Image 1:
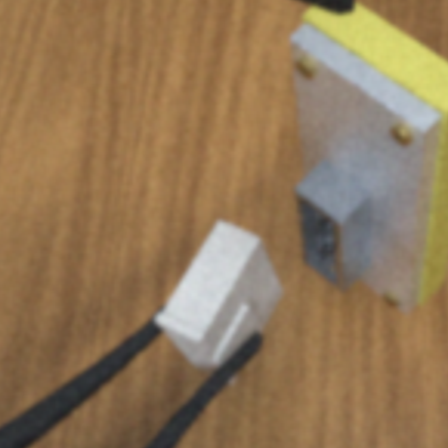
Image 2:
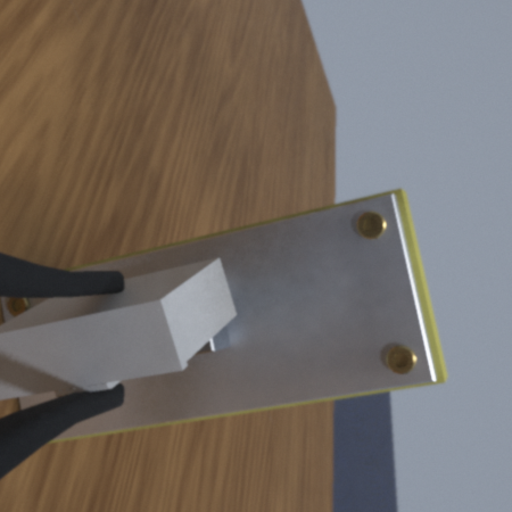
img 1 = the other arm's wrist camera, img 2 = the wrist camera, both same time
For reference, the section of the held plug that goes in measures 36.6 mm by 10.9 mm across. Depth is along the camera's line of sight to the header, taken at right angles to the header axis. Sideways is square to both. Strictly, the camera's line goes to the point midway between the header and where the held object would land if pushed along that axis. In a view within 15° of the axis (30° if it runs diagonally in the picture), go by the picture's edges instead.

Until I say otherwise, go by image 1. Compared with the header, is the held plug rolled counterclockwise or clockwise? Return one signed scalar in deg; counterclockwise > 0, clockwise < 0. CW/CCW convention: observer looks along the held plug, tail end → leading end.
0
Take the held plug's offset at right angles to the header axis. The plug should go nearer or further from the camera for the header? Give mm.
Further, 12.2 mm.
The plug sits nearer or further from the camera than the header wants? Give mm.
Nearer, 12.2 mm.
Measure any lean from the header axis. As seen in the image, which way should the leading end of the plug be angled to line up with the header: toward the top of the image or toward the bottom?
bottom
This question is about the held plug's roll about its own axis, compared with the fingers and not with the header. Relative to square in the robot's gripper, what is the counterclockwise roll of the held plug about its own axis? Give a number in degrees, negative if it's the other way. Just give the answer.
12
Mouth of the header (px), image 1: [319, 244]
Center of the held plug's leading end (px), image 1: [253, 257]
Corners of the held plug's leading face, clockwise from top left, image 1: [220, 219], [260, 237], [283, 291], [248, 275]
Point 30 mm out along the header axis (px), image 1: [240, 323]
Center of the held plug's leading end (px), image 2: [142, 303]
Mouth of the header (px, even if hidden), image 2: [118, 332]
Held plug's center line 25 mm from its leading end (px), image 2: [76, 349]
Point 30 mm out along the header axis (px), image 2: [49, 345]
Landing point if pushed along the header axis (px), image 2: [177, 299]
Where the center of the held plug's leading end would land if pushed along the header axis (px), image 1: [305, 208]
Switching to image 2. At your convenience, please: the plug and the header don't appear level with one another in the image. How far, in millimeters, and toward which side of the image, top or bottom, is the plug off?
Toward the top, 4.9 mm
